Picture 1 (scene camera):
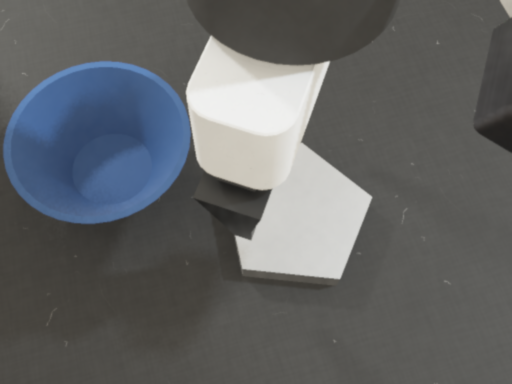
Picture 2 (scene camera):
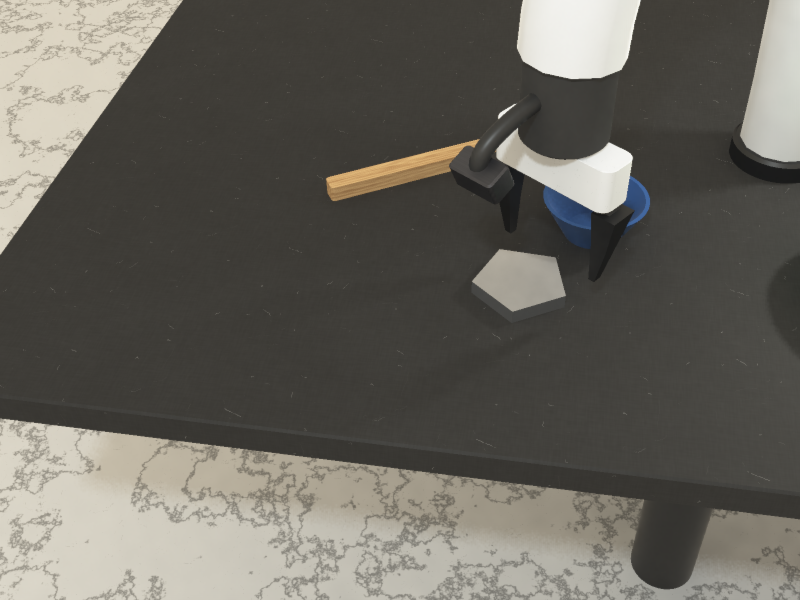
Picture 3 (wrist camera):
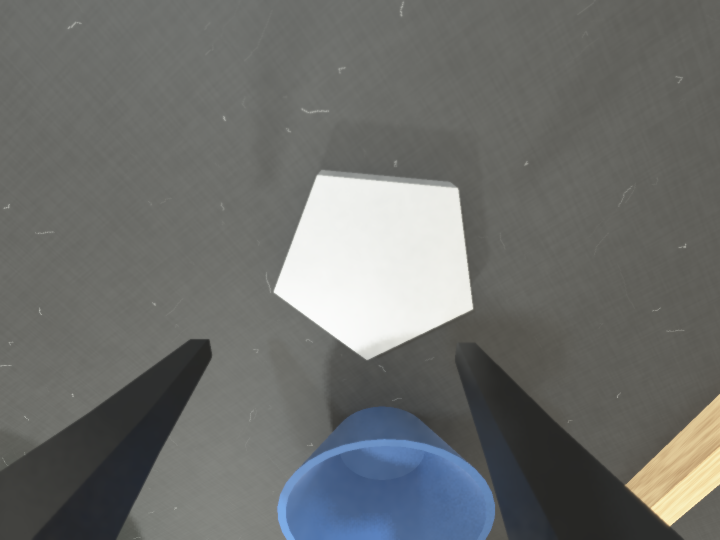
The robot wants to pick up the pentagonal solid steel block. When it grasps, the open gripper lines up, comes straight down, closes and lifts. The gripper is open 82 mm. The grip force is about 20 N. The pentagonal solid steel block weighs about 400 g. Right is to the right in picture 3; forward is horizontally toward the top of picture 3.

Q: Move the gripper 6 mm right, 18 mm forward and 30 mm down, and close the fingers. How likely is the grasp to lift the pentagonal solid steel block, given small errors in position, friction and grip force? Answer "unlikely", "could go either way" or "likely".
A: unlikely

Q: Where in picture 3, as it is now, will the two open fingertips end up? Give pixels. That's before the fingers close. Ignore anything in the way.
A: (248, 263) and (458, 265)

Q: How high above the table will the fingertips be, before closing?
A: 8 mm

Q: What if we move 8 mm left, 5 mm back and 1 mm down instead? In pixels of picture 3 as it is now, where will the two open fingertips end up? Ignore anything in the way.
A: (190, 356) and (430, 359)
